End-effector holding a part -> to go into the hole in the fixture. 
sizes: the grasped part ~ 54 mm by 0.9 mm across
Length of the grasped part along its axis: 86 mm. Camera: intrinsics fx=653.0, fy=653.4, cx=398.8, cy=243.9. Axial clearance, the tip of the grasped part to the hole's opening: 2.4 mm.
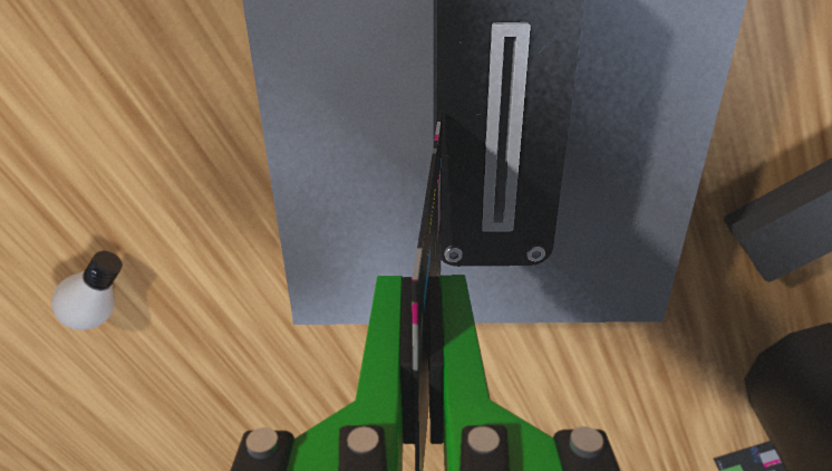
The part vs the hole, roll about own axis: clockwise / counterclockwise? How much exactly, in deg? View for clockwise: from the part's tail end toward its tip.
0°
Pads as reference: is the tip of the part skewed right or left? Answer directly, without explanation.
right
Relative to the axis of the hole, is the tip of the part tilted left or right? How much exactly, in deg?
right, 4°
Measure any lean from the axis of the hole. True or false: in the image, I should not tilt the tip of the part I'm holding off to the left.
False
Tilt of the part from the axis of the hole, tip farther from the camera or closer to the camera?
farther
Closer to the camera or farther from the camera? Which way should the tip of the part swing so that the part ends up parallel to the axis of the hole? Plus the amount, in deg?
closer, 5°
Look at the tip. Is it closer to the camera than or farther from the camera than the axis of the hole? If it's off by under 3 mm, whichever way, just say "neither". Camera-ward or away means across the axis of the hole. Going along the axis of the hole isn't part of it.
farther
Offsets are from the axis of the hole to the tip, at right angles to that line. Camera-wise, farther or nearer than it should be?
Farther
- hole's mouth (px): (503, 137)
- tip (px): (439, 200)
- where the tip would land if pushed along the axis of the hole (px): (439, 196)
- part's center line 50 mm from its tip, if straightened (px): (446, 310)
